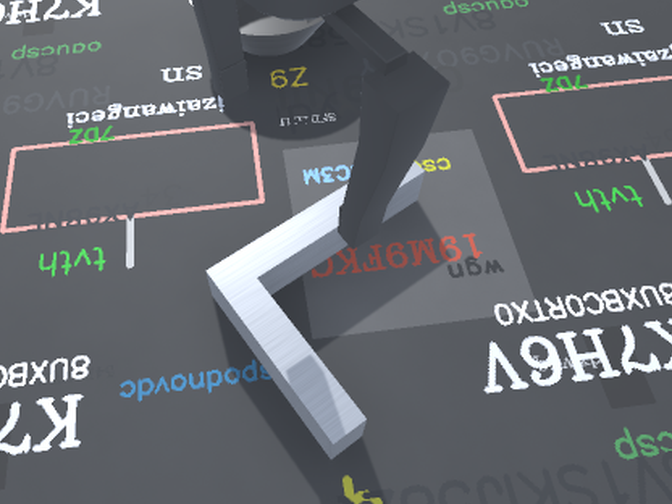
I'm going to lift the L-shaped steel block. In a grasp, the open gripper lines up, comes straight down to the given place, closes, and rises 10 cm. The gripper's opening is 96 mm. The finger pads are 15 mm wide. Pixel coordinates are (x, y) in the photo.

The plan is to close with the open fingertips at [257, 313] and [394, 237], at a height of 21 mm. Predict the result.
A finger hits the L-shaped steel block on the way in.
